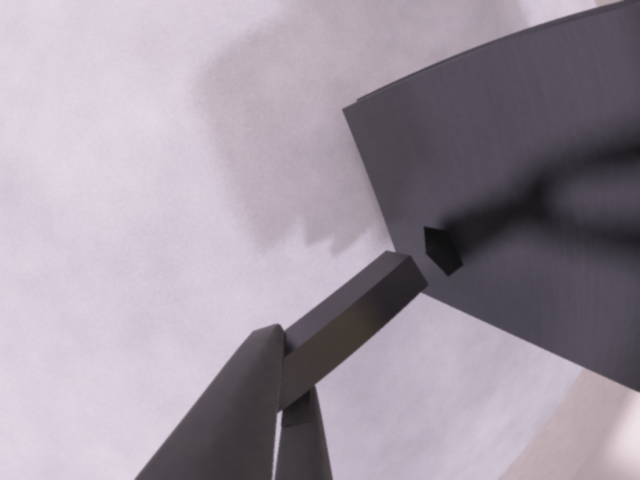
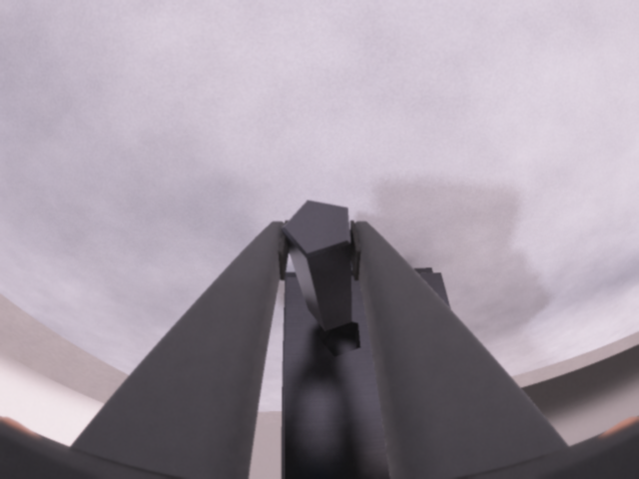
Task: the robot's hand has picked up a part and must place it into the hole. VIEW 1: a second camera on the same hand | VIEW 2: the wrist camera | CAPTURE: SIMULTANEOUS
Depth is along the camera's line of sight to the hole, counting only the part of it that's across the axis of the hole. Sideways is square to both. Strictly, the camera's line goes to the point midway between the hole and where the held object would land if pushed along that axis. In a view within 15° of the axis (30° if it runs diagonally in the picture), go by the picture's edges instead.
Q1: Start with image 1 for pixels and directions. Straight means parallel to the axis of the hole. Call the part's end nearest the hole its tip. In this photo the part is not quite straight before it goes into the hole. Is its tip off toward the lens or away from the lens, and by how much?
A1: Away from the lens, 3°

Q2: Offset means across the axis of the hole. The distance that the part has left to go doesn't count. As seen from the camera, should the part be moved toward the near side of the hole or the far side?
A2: near

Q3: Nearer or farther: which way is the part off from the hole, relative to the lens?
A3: Farther

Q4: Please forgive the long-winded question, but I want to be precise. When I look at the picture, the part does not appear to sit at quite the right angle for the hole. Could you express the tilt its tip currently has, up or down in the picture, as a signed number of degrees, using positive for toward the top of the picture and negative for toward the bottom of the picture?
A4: +8°

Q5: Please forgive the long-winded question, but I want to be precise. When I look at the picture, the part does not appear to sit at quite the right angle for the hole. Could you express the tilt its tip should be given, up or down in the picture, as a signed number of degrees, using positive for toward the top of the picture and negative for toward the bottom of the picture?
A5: -8°
